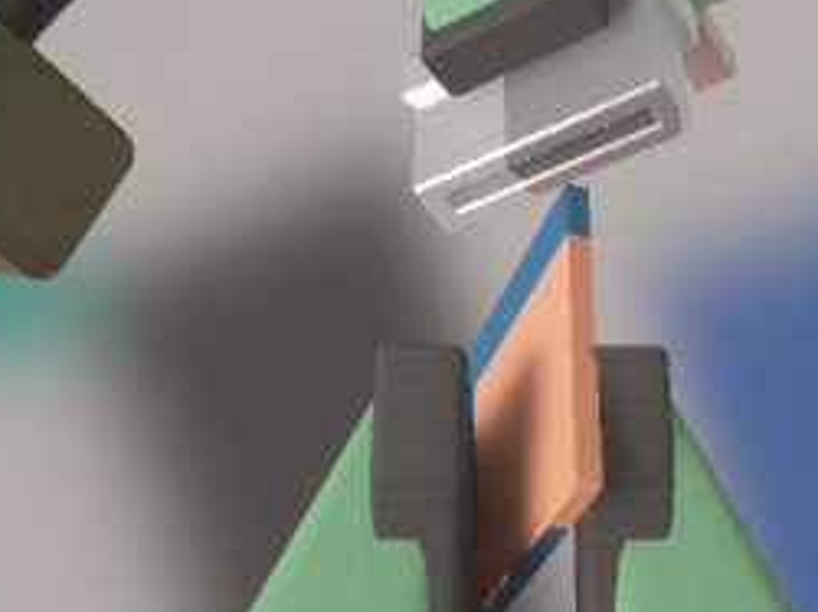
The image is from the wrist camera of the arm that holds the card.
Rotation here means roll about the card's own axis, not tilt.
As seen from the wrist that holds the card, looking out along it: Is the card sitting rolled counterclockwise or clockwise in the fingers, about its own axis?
clockwise
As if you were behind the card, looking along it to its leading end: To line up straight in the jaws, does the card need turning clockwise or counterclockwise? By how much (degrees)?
counterclockwise, 23°
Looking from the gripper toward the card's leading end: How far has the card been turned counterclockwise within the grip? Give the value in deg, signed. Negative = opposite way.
-23
